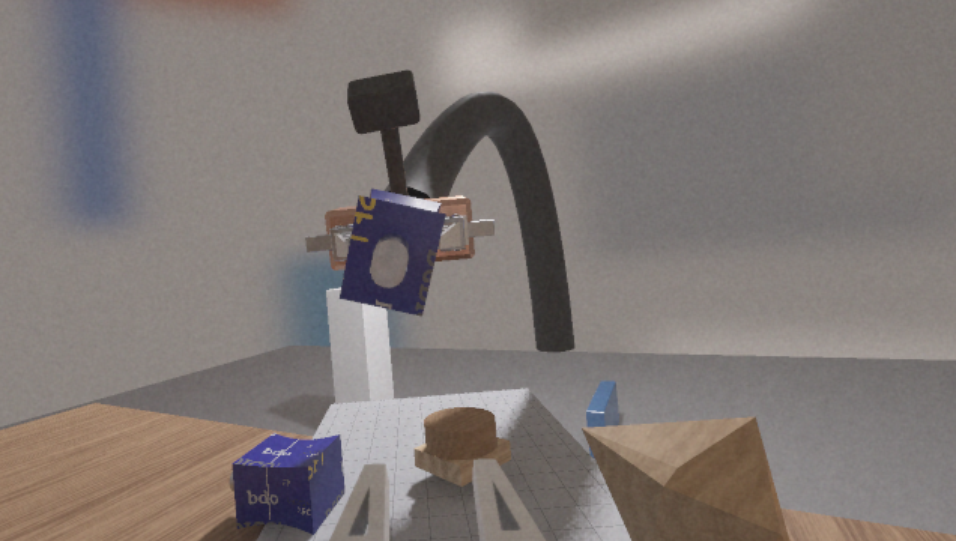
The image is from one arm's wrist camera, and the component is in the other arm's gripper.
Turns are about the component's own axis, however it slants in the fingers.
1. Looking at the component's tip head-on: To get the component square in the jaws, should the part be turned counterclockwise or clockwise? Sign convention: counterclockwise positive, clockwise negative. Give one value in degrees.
18
